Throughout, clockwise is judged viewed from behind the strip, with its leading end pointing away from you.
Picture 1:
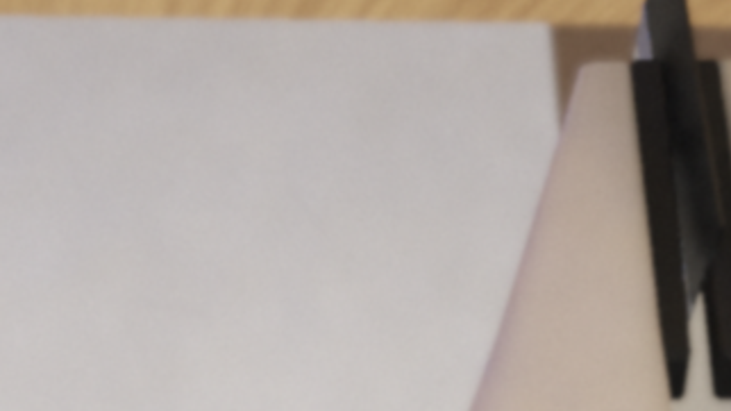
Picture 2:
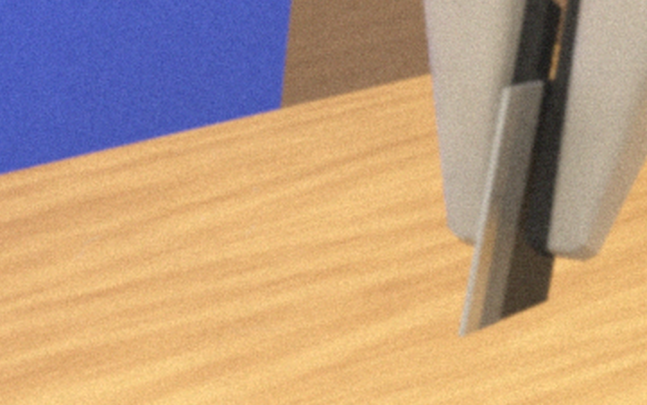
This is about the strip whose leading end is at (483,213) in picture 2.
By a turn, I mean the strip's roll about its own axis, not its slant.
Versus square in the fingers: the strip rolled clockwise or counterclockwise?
Counterclockwise
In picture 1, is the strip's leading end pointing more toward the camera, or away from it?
Away
